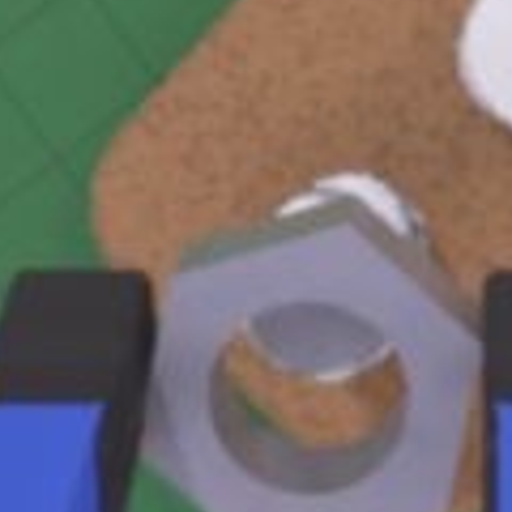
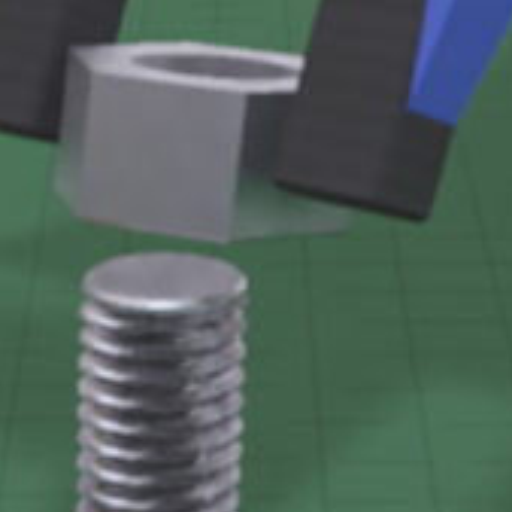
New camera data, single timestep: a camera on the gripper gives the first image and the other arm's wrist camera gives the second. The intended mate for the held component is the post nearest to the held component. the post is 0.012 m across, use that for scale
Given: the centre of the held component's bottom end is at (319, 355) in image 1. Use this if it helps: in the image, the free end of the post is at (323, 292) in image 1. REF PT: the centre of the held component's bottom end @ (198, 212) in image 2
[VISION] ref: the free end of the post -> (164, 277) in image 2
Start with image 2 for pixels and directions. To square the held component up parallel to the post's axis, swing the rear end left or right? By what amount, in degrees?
Left, 5 degrees
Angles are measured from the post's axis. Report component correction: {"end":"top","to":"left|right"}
{"end":"top","to":"left"}
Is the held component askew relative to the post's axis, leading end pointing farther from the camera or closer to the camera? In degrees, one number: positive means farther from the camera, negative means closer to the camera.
-7
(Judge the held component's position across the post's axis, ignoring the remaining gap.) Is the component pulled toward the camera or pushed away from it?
pushed
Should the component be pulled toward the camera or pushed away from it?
pulled
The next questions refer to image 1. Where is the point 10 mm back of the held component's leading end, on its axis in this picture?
(308, 398)
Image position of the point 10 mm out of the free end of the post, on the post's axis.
(313, 307)
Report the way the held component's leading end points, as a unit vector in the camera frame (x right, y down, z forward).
[0.00, -0.25, 0.97]
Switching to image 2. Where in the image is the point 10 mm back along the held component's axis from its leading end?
(215, 69)
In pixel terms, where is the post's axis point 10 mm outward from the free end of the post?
(168, 137)
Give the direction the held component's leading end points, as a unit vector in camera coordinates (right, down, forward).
[-0.06, 0.92, 0.38]
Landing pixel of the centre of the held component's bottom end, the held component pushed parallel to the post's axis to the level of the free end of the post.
(196, 264)
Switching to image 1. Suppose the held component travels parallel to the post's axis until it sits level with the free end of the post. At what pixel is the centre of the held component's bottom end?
(322, 349)
